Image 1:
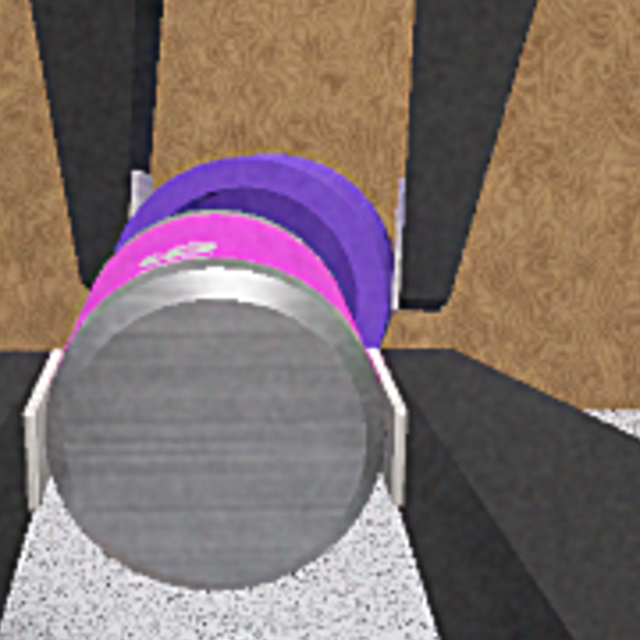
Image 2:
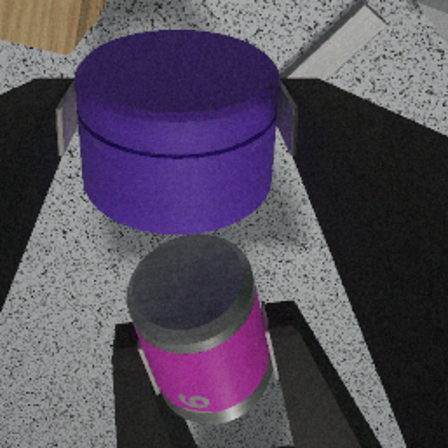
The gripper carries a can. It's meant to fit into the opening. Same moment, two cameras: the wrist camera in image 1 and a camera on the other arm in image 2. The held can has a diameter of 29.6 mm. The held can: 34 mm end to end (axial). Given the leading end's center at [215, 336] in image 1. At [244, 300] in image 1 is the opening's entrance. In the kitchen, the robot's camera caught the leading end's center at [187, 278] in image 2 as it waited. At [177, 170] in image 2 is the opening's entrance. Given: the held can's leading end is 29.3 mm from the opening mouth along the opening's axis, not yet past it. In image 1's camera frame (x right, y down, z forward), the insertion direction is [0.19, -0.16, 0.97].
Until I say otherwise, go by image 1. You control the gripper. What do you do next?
Swing the can's back end 12 degrees to the left and 6 degrees toward the top of the picture, pivoting on its leading end. Shift the can 2 mm to the left. Then push it straight in.
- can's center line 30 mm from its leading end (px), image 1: [215, 428]
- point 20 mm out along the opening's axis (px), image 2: [177, 245]
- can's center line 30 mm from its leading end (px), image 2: [211, 358]
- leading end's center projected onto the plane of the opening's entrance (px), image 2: [188, 170]
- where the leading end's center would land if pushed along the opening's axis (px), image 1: [260, 300]
